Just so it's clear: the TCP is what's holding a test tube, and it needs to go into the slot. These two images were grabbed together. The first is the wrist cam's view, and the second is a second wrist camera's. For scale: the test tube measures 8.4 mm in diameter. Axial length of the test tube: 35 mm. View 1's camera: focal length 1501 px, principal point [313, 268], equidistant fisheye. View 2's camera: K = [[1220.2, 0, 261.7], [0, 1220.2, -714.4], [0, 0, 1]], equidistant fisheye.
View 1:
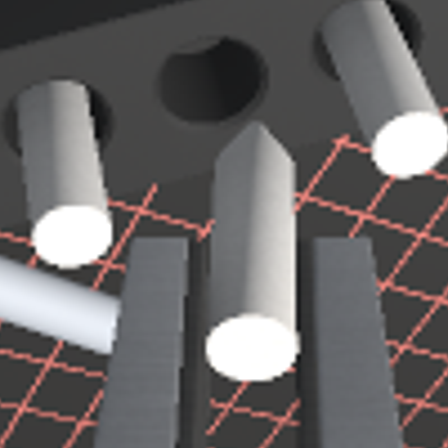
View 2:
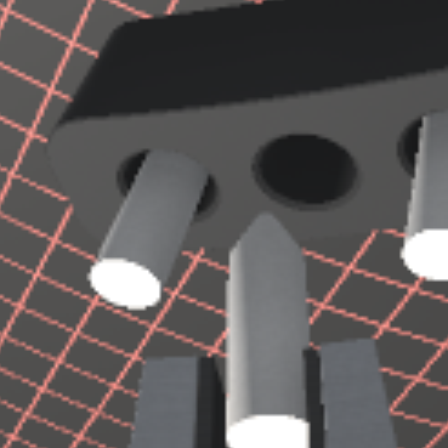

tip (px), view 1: [254, 129]
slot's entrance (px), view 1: [211, 85]
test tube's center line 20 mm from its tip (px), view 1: [253, 246]
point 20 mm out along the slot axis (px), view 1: [243, 195]
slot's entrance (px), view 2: [306, 173]
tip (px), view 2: [265, 218]
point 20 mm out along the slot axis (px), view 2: [276, 279]
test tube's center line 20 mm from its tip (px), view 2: [268, 336]
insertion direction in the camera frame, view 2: [0.19, 0.02, 0.98]
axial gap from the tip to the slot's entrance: 9 mm
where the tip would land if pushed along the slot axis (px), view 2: [280, 172]
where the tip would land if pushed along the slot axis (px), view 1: [239, 82]
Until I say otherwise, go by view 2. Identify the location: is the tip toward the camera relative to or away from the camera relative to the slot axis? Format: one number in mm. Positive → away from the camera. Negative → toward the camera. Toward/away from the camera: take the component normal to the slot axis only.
+1
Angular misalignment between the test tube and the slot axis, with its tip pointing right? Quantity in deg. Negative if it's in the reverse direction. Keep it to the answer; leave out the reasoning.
-12
